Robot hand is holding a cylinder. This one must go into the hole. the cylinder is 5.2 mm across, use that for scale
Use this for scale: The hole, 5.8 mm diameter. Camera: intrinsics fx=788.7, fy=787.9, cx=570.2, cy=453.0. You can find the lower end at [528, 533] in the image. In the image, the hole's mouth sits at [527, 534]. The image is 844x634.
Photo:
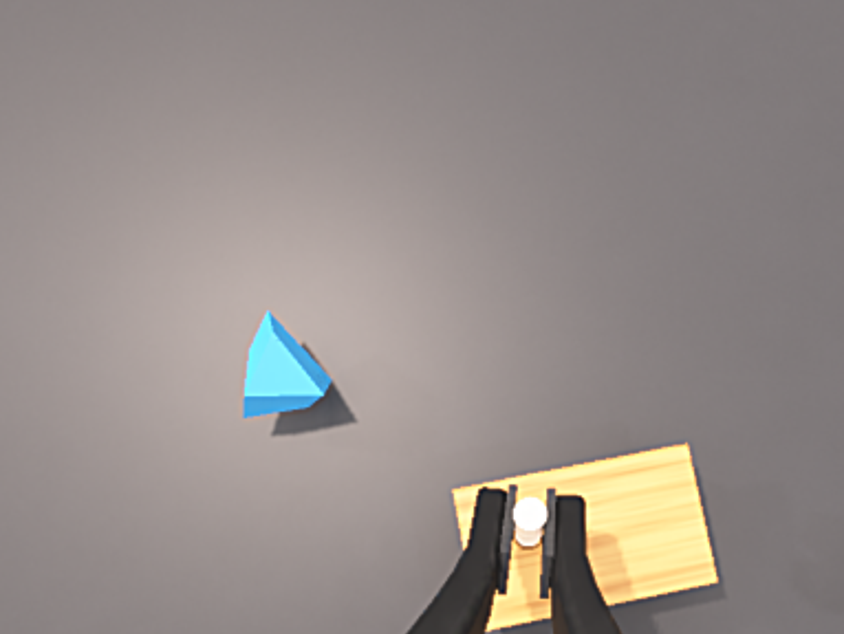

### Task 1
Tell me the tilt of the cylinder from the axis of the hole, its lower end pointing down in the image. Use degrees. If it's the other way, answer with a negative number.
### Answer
+5
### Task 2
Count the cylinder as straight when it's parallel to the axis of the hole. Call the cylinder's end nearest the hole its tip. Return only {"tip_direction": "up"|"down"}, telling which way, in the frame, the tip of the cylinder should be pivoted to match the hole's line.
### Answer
{"tip_direction": "up"}
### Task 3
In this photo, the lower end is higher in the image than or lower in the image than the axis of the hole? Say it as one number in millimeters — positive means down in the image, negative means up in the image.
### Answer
0
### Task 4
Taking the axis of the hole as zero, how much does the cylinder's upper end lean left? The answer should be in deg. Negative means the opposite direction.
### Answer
0
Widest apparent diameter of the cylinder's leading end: 26 px
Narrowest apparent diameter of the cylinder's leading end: 25 px
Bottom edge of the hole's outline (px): [527, 548]
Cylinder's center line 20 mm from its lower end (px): [529, 522]
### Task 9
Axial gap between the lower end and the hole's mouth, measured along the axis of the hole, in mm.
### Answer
Unclear from nearly end-on: about 0 to 14 mm. A side view would settle it.
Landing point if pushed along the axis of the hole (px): [528, 533]
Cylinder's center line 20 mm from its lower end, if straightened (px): [528, 532]
